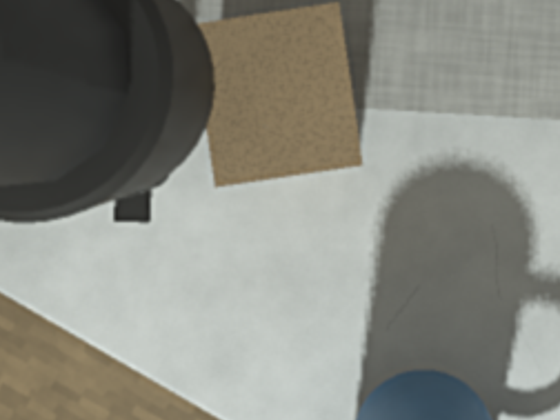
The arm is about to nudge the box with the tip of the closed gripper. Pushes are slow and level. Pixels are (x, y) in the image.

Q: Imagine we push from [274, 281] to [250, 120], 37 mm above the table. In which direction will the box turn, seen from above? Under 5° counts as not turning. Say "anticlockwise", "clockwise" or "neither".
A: clockwise
